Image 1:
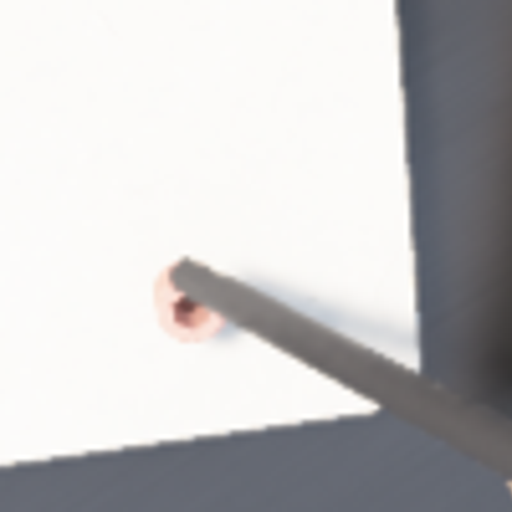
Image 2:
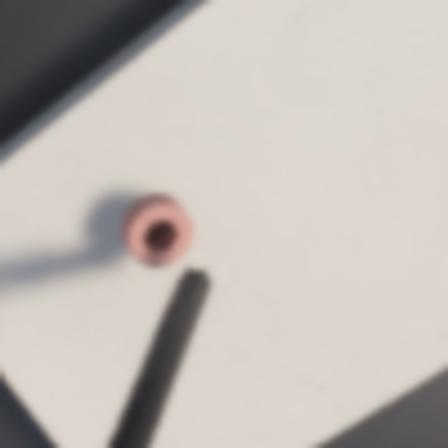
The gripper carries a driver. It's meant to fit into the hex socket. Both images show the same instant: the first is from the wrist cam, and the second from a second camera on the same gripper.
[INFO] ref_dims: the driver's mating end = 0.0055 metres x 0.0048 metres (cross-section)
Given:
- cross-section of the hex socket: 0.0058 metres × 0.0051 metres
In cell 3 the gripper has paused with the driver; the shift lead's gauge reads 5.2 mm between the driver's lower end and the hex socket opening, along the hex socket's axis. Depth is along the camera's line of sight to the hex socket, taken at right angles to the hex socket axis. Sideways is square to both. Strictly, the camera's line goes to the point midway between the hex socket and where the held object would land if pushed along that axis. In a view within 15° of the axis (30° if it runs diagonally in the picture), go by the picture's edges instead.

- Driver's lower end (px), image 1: (184, 274)
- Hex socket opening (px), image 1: (191, 311)
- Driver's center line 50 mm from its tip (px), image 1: (399, 390)
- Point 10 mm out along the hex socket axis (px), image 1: (197, 337)
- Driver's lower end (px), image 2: (194, 280)
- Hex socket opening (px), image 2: (160, 236)
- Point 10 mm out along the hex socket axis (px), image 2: (171, 254)
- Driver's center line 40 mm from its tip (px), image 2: (133, 435)
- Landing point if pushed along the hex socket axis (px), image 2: (189, 271)
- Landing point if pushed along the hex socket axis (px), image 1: (182, 261)

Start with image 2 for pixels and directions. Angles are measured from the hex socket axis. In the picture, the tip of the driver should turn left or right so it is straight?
left

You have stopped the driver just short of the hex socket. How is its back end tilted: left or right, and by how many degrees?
Left, 24°

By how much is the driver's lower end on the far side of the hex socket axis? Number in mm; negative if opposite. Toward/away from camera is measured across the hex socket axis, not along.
7.2

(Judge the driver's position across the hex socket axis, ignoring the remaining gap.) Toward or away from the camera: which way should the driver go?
Toward the camera

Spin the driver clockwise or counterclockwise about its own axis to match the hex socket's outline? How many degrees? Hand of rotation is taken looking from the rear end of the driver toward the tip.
Can't tell exactly from this view: somewhere between 19° clockwise and 11° counterclockwise. A closer look or another angle would help.
